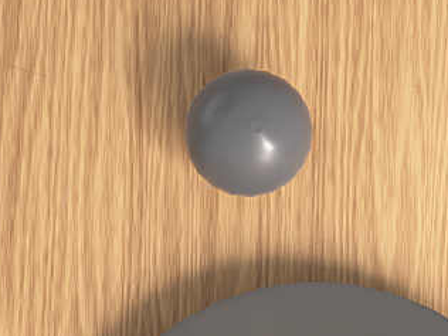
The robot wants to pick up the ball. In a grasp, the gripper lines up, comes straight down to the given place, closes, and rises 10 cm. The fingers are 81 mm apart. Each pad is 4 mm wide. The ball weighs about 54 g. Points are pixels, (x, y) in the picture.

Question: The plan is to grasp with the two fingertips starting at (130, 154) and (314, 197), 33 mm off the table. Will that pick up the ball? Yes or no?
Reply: No
